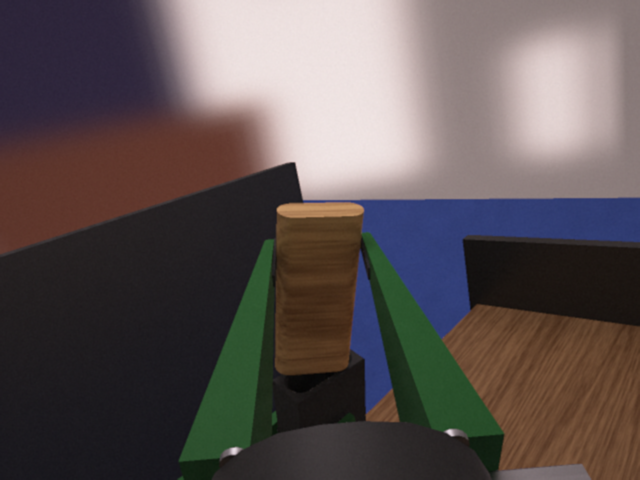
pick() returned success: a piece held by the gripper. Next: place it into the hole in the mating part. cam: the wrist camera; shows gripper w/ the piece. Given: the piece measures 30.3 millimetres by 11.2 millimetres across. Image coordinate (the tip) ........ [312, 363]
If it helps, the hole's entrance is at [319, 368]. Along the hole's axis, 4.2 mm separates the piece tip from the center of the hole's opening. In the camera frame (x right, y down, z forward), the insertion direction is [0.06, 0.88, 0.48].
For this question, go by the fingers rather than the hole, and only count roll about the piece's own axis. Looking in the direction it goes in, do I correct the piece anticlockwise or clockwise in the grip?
clockwise
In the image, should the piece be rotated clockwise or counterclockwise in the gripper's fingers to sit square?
clockwise
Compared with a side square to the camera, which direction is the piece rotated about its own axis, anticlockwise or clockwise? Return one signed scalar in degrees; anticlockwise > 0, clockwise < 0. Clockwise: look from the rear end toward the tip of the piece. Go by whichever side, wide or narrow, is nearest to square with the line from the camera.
11
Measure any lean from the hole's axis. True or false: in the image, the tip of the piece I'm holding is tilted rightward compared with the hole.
False
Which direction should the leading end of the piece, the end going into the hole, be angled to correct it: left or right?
right
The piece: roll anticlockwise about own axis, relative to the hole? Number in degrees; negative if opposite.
-31
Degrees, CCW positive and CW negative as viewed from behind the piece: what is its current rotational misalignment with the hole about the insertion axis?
-31°
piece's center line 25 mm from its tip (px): [314, 314]
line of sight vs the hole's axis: 47 deg
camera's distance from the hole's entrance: 21.5 cm
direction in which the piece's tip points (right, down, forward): [-0.05, 0.88, 0.47]
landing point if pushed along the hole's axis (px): [312, 371]
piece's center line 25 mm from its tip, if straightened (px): [307, 314]
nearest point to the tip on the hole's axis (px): [318, 361]
